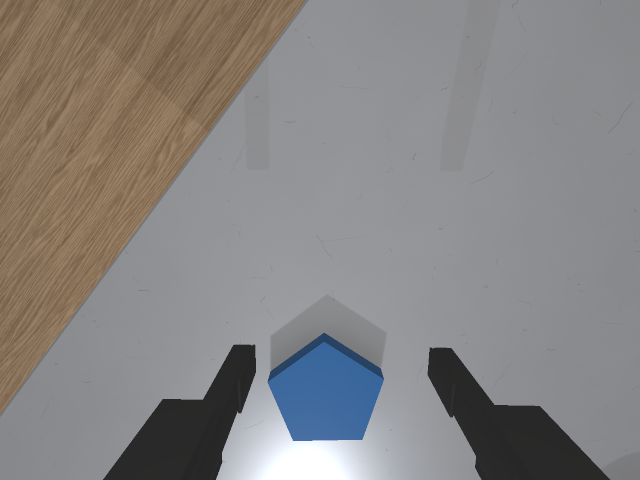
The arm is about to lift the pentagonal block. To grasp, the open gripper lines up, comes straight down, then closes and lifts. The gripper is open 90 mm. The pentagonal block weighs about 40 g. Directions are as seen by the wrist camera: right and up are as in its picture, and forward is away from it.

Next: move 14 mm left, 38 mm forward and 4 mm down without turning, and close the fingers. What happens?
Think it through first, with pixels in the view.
Open fingertips: [246, 342] and [386, 344]
Their height above the table: 7 mm
Way in: clear.
The fingers overlap it by 5 mm from their tips.
They meet a corner or a slope.
That's too steep for friction to hold.
Answer: It slips out as the fingers close.

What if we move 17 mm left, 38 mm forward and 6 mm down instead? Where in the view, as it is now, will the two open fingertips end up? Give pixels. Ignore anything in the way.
[241, 346] and [381, 348]

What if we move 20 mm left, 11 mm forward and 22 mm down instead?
[223, 390] and [385, 393]

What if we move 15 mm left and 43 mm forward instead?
[246, 333] and [383, 336]

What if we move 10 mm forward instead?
[259, 352] and [421, 354]

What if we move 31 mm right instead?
[314, 358] and [487, 361]

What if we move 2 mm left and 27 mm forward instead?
[261, 341] and [409, 344]
